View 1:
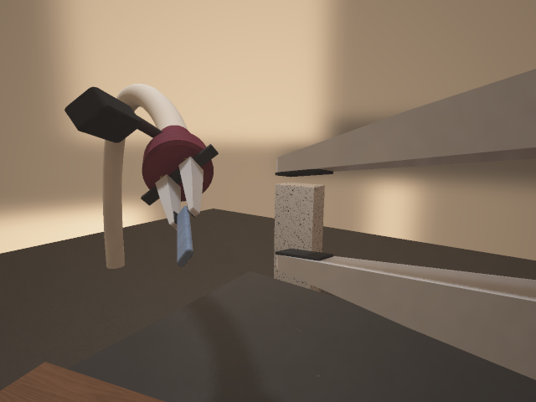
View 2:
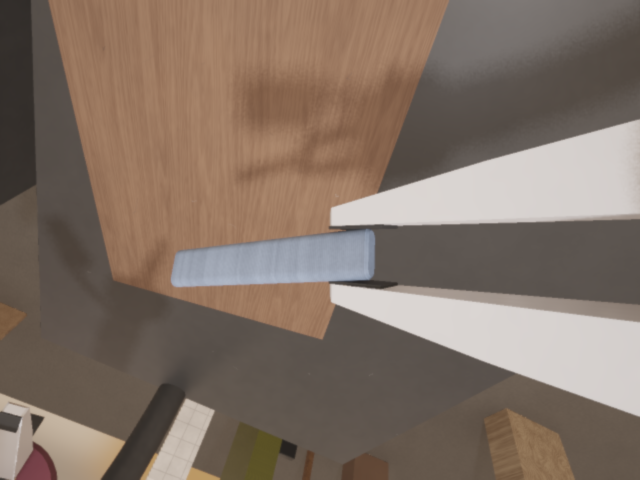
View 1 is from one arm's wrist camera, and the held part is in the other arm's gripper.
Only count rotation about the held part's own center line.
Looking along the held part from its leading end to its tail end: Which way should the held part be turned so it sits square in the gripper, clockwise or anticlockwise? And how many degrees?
Clockwise, 16 degrees
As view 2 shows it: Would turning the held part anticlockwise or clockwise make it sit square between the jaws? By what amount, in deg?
Anticlockwise, 16 degrees
